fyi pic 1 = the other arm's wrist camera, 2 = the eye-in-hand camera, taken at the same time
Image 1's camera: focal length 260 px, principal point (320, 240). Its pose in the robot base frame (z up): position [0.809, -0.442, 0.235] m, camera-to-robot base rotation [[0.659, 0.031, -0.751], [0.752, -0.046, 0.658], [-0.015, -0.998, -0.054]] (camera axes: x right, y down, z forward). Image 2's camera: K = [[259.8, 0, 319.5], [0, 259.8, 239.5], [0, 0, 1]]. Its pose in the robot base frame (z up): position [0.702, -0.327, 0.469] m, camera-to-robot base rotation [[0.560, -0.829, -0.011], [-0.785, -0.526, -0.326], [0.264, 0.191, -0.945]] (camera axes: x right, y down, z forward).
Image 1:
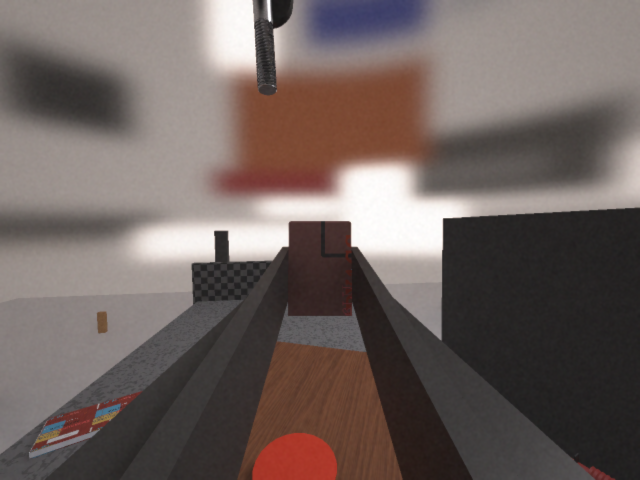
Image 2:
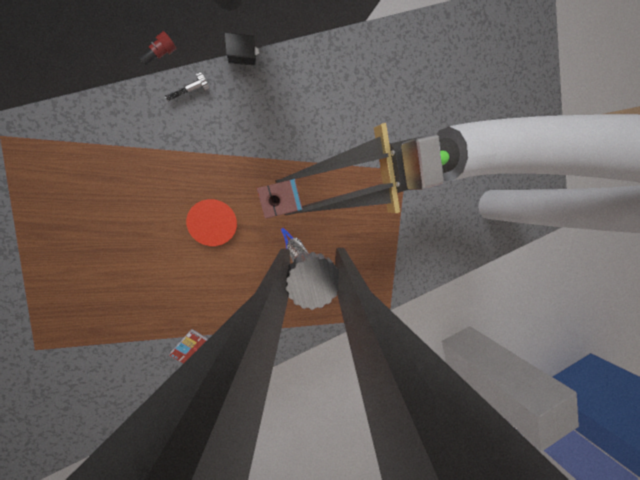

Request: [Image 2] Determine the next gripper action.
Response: Swing the held screw's tail end 6.1 degrees left, pivoting on its tip. Move the held screw 15 mm left and 24 mm up in the image. Then slide it straight in.
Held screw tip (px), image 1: (267, 90)
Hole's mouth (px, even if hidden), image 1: (319, 227)
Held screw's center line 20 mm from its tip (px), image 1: (265, 51)
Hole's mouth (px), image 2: (274, 201)
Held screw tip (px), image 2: (294, 245)
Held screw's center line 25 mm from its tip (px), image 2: (300, 256)
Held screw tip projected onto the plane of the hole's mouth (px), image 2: (292, 227)
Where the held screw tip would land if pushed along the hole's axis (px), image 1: (264, 224)
